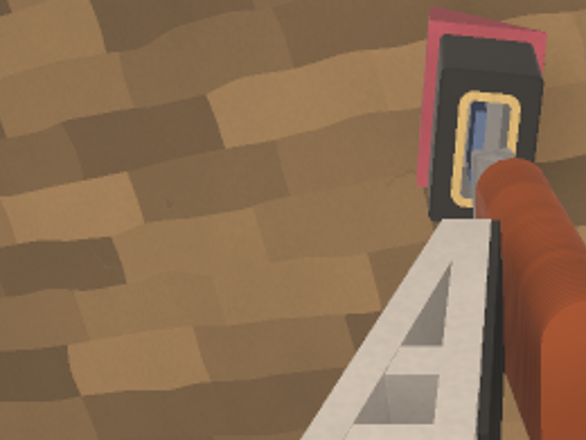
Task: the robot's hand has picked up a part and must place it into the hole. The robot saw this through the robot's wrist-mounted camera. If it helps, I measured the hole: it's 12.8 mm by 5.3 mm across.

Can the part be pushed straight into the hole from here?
No. Tilt the part's rear end 7° left, pivoting on its tip. Roll it 7° clockwise, as seen from its rear end. Then push it straight in.
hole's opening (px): x=485, y=151
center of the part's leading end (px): x=492, y=199
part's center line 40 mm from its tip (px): x=571, y=370
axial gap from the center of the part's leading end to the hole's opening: 16.9 mm
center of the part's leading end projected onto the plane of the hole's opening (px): x=485, y=150
